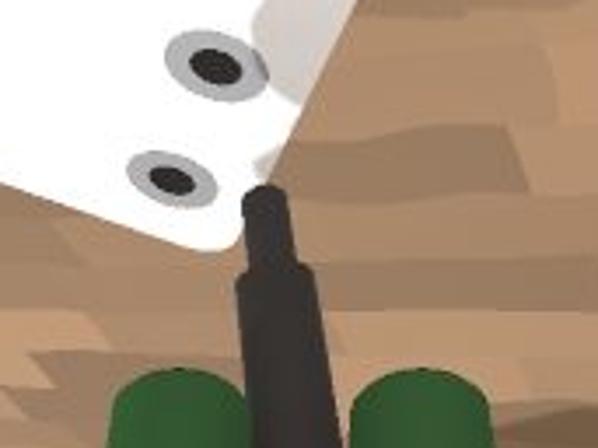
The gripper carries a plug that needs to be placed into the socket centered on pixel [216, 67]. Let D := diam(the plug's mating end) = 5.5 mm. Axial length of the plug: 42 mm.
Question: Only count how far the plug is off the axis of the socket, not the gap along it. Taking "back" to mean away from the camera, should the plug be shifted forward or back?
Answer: forward
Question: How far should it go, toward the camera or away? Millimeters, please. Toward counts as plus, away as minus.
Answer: +17.9 mm
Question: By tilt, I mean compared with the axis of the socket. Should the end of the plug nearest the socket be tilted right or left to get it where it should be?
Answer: right
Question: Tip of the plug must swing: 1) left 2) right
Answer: 2
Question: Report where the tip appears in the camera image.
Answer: [263, 193]
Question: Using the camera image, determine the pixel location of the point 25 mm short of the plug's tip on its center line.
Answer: [292, 415]
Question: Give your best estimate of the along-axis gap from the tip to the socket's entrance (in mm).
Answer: 1.7 mm
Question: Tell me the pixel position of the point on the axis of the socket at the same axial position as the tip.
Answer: [211, 79]
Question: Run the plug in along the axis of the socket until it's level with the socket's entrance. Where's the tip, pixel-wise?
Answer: [266, 181]
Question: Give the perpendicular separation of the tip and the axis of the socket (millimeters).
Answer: 20.1 mm
